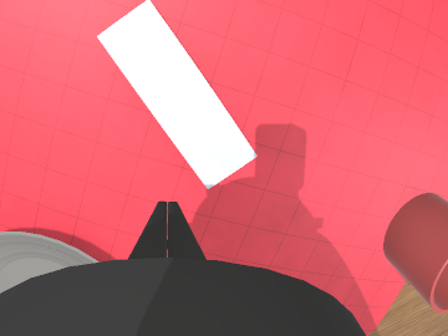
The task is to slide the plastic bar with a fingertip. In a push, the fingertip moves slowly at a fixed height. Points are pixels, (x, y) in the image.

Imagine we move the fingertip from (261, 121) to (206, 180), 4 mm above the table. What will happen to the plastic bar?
It slides, and turns clockwise by about 30° (seen from above).
